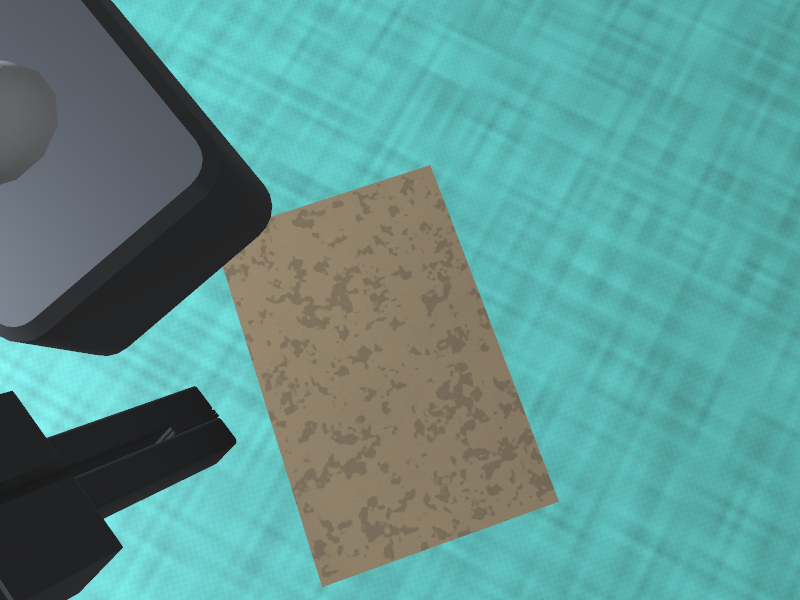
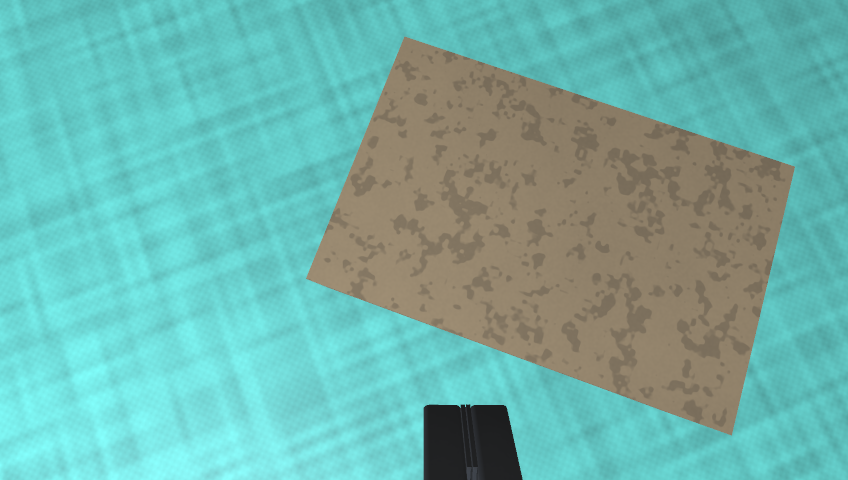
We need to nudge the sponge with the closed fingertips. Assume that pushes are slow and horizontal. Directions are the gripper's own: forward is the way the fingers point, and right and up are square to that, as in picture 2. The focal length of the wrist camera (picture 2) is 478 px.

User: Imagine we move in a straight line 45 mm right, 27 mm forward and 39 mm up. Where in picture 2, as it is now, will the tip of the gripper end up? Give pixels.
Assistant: (640, 226)

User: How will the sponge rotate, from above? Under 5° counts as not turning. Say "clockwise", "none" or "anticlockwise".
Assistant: anticlockwise

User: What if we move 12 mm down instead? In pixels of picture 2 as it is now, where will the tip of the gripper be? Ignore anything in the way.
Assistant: (462, 460)

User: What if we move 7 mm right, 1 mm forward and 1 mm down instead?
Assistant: (494, 420)
